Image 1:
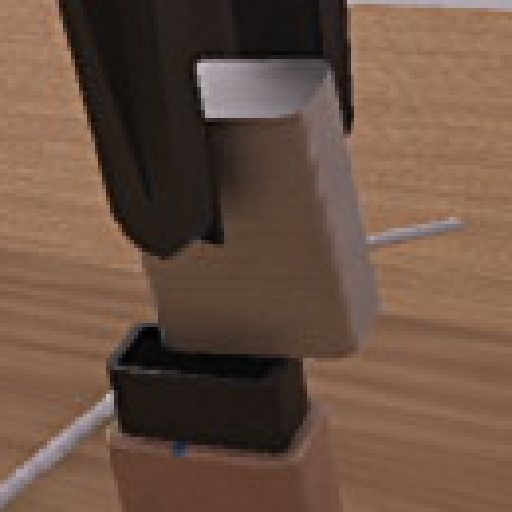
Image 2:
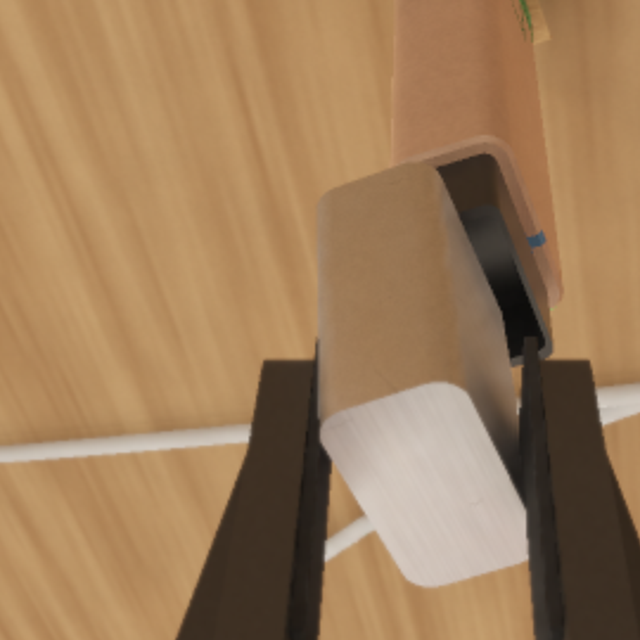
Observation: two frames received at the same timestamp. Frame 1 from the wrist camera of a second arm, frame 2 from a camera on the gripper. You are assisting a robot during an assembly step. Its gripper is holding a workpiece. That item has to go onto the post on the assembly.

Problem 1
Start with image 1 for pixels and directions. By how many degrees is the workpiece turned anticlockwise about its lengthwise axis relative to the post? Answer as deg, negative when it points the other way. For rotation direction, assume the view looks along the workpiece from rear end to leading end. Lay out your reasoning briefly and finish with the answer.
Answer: Across its leading end, its midline runs from (176, 319) to (371, 328)
Matched to the post, that would run from (177, 318) to (370, 329)
So it's rolled about 1° anticlockwise
So: 1
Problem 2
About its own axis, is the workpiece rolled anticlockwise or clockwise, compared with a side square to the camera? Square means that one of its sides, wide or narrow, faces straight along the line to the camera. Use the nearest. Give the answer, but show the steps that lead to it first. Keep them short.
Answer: Across its leading end, its midline runs from (176, 319) to (371, 328)
Square to the camera, that would run from (169, 347) to (373, 299)
So it's rolled about 27° clockwise
So: Clockwise
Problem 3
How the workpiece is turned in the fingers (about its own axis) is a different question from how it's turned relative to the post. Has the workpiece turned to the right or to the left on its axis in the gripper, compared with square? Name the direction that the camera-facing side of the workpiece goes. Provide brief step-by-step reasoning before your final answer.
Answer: Across its leading end, its midline runs from (176, 319) to (371, 328)
Square in the fingers, that would run from (195, 298) to (354, 350)
So it's rolled about 20° to the right
So: Right
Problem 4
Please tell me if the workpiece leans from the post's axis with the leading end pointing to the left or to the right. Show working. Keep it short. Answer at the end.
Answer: Leading end at (271, 323)
30 mm back along its center line: (221, 118)
If it were straight, that would be at (235, 112)
The difference has a component of 15.2 px to the left
At about 8.37 px/mm, that's 15.2 / 8.37 = 1.8 mm
Its rear end leans asin(1.8 / 30) = 3° that way, so its leading end points to the right
So: Right
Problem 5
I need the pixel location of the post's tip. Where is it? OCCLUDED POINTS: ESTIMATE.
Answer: (201, 352)
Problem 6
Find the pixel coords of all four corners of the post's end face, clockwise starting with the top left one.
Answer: (136, 320), (302, 336), (273, 386), (101, 368)
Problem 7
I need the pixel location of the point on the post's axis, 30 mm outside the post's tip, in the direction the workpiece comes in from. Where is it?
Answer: (161, 142)
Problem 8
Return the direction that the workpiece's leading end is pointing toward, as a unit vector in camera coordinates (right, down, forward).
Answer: [0.23, 0.88, 0.42]
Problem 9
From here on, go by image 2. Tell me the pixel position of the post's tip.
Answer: (482, 294)
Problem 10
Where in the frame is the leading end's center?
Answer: (412, 265)
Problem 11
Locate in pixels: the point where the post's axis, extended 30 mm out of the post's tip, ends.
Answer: (493, 484)
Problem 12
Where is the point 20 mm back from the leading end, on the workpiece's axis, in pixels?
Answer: (424, 389)
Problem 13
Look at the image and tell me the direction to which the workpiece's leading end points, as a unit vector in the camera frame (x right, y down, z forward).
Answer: [-0.07, -0.68, 0.73]
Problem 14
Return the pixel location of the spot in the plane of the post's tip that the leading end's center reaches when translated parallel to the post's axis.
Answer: (412, 258)
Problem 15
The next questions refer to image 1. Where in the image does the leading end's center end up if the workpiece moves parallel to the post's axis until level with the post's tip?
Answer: (272, 332)
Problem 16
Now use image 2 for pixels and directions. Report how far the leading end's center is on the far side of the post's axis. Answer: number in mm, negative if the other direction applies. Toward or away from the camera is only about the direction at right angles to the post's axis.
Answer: -5.4
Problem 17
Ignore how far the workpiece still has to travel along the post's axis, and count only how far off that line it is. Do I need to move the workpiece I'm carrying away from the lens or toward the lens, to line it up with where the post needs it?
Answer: I need to move it away from the lens.
